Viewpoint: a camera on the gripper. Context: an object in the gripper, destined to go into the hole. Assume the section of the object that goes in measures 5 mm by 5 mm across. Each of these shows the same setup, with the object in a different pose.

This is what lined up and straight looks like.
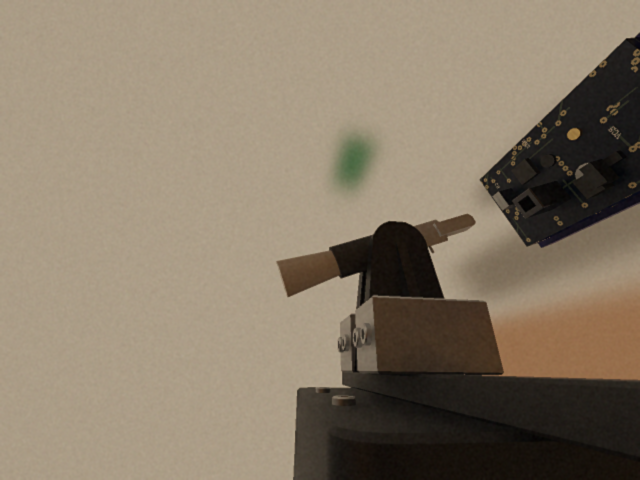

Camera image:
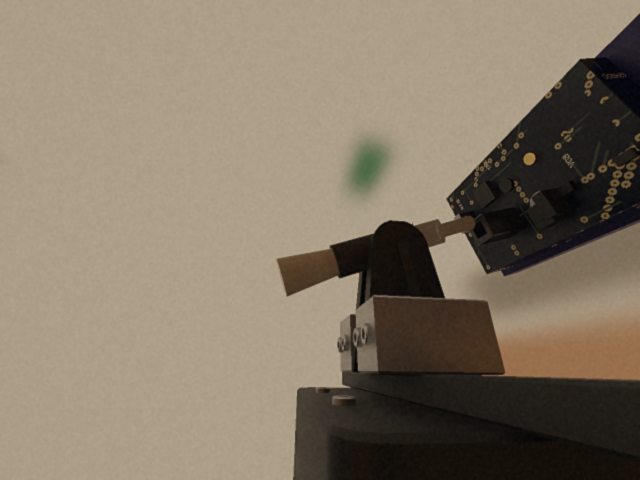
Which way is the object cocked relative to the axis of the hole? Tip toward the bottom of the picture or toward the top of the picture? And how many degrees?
4 degrees up

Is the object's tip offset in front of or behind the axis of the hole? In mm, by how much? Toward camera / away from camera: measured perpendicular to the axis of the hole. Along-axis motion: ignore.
1.1 mm behind
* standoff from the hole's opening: 1.3 mm
